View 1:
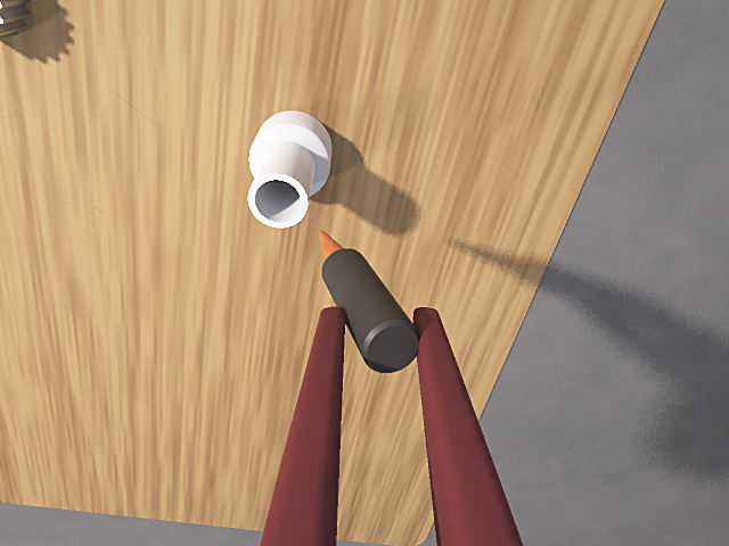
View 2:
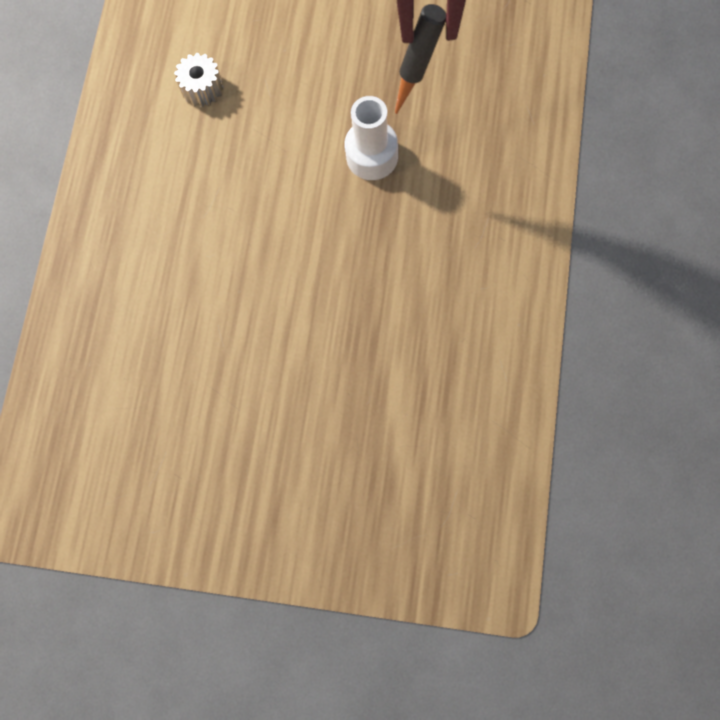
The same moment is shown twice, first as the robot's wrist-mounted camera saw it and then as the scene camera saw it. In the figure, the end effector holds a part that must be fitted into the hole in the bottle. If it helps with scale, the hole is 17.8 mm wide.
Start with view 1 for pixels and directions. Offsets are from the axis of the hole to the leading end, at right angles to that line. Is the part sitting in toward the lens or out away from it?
out
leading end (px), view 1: x=321, y=233
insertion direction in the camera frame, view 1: [-0.01, -0.53, 0.85]
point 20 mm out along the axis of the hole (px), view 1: x=270, y=225
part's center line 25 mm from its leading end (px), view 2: x=406, y=85
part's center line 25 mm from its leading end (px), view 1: x=336, y=257
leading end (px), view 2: x=396, y=112
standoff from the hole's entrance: 11 mm
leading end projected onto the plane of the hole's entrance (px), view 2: x=396, y=121
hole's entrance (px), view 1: x=277, y=201
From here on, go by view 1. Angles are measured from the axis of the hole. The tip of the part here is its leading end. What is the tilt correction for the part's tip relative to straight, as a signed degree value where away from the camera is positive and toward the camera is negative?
-12°
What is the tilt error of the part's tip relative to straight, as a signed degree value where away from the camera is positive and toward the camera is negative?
+12°
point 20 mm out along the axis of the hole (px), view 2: x=367, y=95
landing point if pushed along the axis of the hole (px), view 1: x=323, y=220
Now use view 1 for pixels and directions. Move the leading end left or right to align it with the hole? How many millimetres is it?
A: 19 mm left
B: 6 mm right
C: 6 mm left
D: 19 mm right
A
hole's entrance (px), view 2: x=369, y=112
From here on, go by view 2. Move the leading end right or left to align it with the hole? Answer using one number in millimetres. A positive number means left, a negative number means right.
17
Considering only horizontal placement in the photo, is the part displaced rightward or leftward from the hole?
It's displaced rightward.
